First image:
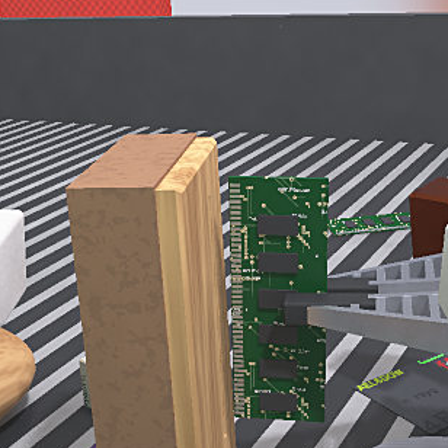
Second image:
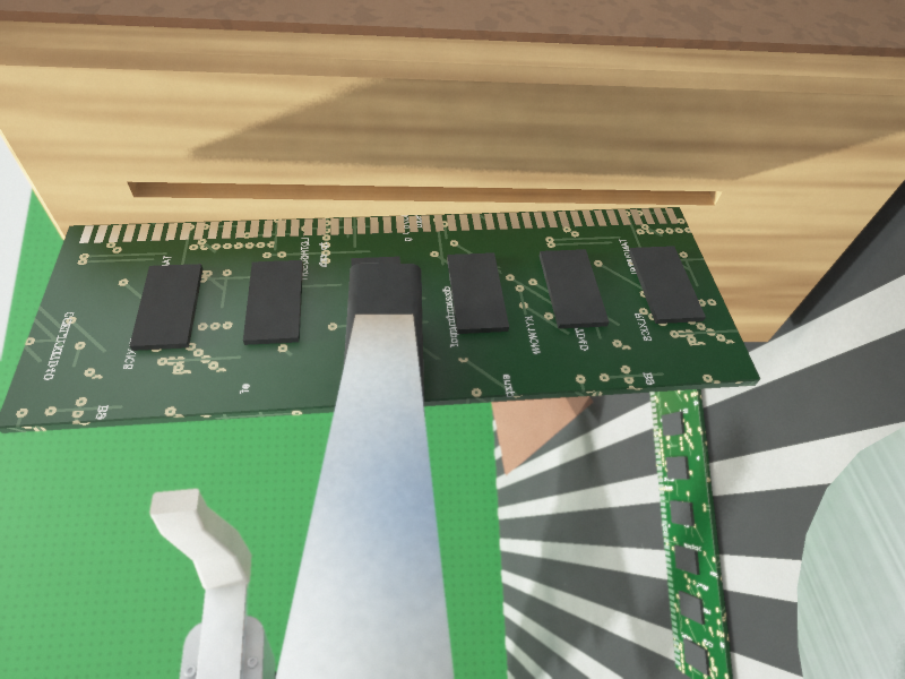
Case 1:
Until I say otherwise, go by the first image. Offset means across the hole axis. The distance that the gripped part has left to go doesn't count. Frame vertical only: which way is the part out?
Toward the top
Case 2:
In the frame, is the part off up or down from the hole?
up
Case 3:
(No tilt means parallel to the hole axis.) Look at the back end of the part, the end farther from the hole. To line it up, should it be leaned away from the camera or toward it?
Toward it
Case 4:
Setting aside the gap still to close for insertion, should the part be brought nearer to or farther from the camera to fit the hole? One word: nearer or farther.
farther
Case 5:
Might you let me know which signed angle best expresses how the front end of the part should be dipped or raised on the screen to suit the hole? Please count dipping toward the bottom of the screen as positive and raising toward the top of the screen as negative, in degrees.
+1.6°
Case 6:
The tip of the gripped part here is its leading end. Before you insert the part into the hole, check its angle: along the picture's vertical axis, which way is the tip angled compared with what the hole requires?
Up
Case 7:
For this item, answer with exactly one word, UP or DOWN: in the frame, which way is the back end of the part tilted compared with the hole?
DOWN
